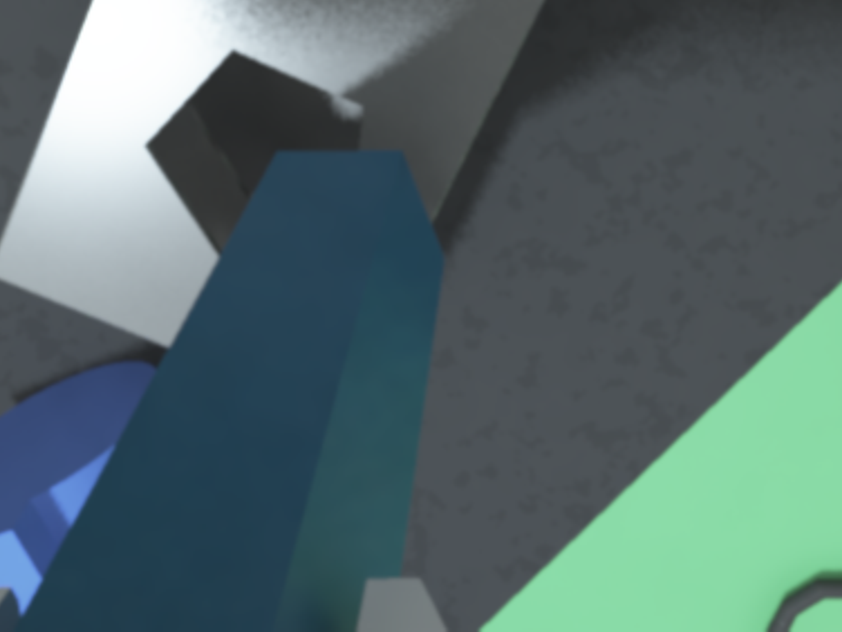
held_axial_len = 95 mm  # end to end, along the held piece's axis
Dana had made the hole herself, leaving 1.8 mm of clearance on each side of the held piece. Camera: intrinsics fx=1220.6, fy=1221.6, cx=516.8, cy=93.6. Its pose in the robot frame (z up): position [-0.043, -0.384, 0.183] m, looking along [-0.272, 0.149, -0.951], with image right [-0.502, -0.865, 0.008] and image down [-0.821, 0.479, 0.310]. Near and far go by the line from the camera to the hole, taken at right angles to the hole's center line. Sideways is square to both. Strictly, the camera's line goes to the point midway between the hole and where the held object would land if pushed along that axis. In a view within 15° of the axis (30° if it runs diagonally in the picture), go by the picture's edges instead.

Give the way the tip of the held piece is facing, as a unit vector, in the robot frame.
[-0.01, -0.01, -1.00]

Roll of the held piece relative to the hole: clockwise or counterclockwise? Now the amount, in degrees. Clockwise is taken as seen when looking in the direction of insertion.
Counterclockwise, 26°

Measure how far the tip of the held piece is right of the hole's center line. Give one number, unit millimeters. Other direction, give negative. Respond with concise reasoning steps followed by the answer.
Tip at (344,230), hole at (261,160)
Gap along the axis ≈ 9.0 mm
Pushed straight in, it lands at (353,201)
Its miss has a component of 100.5 px right
Scale that way ≈ 7.84 px/mm
Offset = 100.5 / 7.84 = 12.8 mm
=> +12.8

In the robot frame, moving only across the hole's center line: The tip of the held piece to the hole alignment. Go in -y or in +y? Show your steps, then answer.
Move right ≈ -12.8 mm, along [-0.80, -0.59, 0.00]
Move away from the camera ≈ -0.7 mm, along [-0.59, 0.80, 0.00]
y: -12.8 × -0.59 + -0.7 × 0.8 = 7.0 mm
=> +y

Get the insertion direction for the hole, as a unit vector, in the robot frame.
[0.00, 0.00, -1.00]

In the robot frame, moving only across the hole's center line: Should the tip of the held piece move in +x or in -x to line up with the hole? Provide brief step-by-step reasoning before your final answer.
Move right ≈ -12.8 mm, along [-0.80, -0.59, 0.00]
Move away from the camera ≈ -0.7 mm, along [-0.59, 0.80, 0.00]
x: -12.8 × -0.8 + -0.7 × -0.59 = 10.7 mm
=> +x

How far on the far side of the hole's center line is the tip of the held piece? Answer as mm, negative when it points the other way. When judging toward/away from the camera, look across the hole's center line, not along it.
+0.7

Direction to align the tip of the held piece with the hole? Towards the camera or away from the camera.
Towards

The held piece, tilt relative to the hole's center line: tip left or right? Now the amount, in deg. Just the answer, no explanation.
Right, 1°

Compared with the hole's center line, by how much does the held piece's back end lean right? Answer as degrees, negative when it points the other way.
-1
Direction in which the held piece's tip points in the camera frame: [0.00, -0.30, 0.95]
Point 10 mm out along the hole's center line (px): (245,190)
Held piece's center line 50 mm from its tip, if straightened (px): (268,479)
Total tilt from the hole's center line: 1°
